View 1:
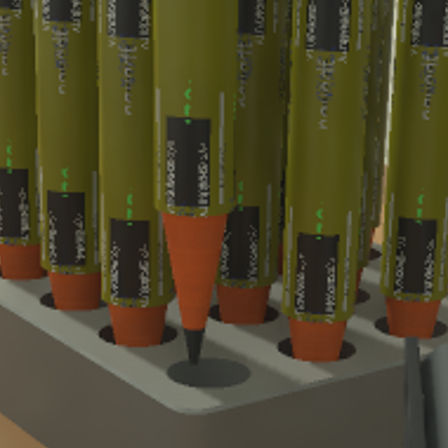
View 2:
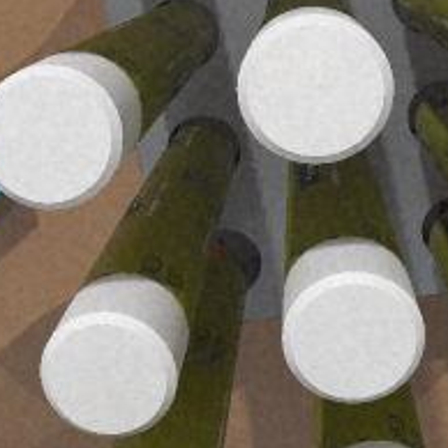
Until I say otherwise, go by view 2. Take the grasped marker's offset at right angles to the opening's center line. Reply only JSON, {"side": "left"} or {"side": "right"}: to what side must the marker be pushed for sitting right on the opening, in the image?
{"side": "right"}
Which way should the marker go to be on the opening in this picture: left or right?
right
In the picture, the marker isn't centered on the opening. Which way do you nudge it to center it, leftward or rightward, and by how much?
Rightward, 2.1 mm
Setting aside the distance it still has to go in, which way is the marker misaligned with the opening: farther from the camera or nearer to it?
Nearer
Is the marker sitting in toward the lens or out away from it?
in
